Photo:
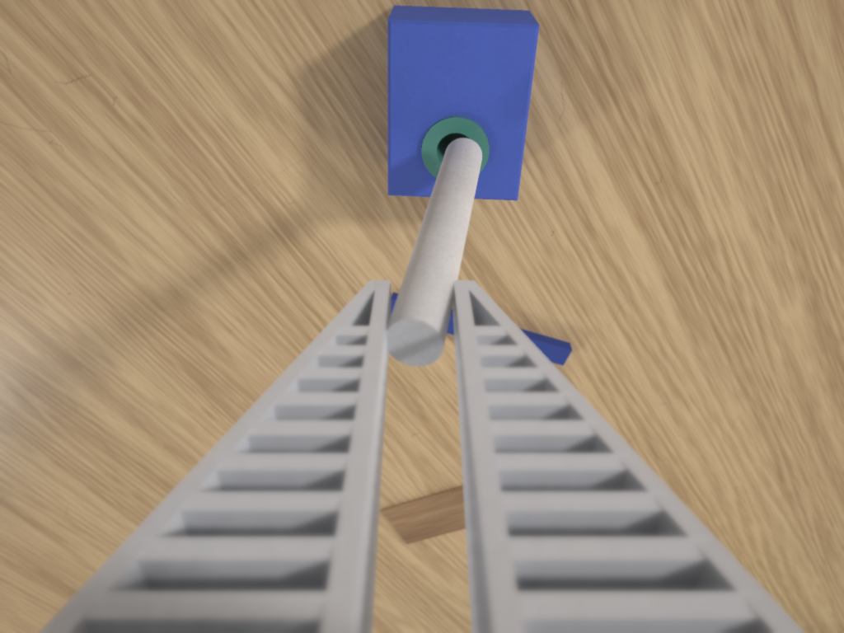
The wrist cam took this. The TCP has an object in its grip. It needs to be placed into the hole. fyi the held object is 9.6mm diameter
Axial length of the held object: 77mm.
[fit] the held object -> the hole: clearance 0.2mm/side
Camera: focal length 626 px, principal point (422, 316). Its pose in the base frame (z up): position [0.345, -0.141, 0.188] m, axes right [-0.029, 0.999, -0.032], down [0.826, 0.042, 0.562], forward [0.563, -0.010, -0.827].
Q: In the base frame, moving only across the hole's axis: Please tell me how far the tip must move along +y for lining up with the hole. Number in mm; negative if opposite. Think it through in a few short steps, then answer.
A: Move right ≈ -2.1 mm, along [-0.11, 0.99, 0.00]
Move farther from the camera ≈ 1.3 mm, along [0.99, 0.11, 0.00]
y: -2.1 × 0.99 + 1.3 × 0.11 = -1.9 mm
So: -1.9
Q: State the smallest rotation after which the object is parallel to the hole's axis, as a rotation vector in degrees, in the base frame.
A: [-7, -3, 0]
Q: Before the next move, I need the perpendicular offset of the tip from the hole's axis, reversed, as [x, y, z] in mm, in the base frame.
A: [1.5, -2.0, 0.0]
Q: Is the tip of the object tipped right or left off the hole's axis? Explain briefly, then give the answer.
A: Tip at (463, 156)
50 mm back along its center line: (437, 255)
If it were straight, that would be at (469, 247)
The difference has a component of 33.2 px left
At about 5.21 px/mm, that's 33.2 / 5.21 = 6.4 mm
Its tail end leans asin(6.4 / 50) = 7° that way, so its tip points right
So: Right
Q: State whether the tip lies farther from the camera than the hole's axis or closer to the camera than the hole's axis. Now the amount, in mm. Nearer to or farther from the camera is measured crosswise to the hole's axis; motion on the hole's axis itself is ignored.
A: Closer, 1.3 mm
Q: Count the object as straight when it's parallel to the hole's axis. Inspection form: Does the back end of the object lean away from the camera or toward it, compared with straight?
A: The back end leans 2° away from the camera.
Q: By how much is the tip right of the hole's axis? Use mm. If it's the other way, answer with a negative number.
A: +2.1
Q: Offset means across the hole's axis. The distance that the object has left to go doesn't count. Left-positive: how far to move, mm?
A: 2.1 mm
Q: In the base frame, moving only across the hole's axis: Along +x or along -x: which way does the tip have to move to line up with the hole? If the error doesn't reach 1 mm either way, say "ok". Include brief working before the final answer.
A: Move right ≈ -2.1 mm, along [-0.11, 0.99, 0.00]
Move farther from the camera ≈ 1.3 mm, along [0.99, 0.11, 0.00]
x: -2.1 × -0.11 + 1.3 × 0.99 = 1.5 mm
So: +x
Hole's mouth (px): (455, 151)
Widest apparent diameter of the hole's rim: 38 px
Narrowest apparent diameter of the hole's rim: 36 px
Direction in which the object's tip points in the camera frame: [0.16, -0.59, 0.79]
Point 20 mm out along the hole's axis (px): (456, 179)
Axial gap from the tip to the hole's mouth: 7.5 mm
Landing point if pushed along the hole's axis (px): (463, 146)
